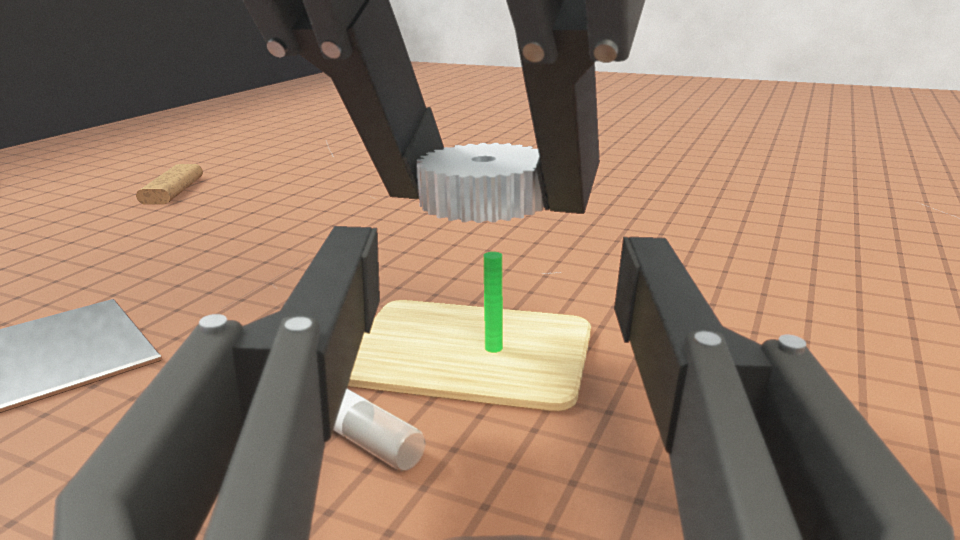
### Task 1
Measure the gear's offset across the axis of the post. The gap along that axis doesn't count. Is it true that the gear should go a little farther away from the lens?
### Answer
Yes
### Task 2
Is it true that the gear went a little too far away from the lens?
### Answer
No
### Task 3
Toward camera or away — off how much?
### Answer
2.5 mm toward the camera.
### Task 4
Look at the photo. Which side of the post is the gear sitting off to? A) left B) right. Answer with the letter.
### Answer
A
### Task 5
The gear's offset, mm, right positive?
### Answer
-2.1 mm
